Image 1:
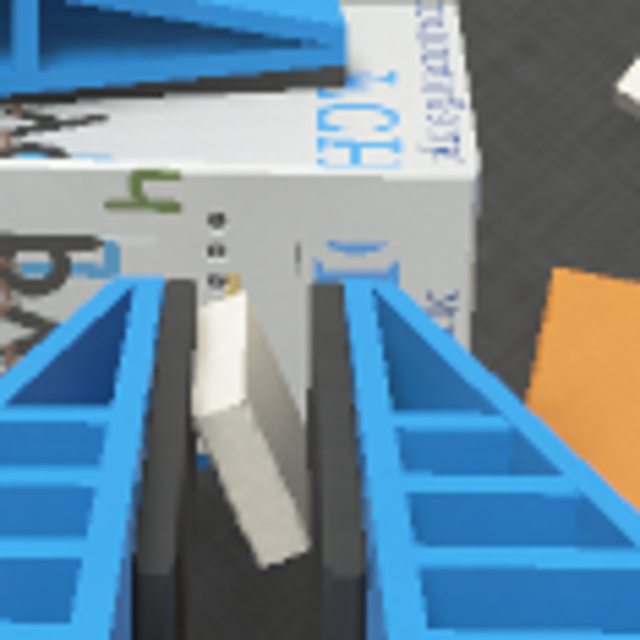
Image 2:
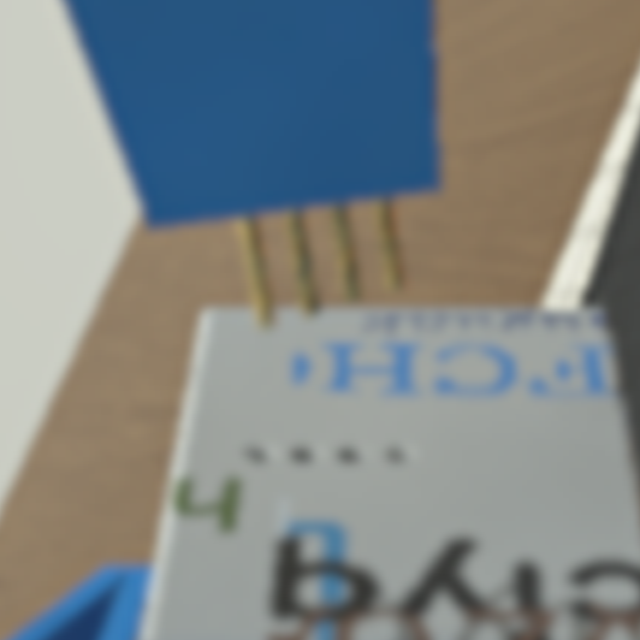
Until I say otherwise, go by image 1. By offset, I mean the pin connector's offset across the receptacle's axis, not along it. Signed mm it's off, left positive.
-3.0 mm
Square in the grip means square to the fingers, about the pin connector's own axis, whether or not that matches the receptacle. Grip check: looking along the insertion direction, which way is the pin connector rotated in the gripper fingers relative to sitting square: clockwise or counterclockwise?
Counterclockwise
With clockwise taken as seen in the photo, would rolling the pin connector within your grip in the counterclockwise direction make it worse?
Yes
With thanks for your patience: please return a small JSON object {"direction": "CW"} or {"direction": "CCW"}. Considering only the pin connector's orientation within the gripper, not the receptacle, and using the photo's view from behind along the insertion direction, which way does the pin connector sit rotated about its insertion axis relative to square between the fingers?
{"direction": "CCW"}
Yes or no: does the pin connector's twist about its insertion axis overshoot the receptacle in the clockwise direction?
No
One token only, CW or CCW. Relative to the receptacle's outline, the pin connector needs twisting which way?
CW
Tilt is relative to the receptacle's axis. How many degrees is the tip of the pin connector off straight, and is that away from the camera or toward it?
8°, away from the camera
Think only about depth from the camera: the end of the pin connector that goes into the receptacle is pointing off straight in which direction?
Away from the camera
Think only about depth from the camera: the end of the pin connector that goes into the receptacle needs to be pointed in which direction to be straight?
Toward the camera
